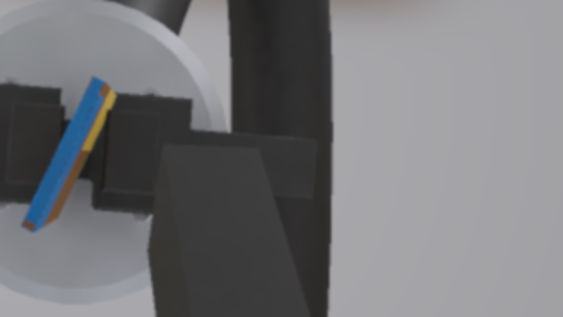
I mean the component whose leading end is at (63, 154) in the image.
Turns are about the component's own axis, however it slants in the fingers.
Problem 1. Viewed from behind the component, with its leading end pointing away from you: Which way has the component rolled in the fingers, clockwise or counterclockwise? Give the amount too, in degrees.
counterclockwise, 21°
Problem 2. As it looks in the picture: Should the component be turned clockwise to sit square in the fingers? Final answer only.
no
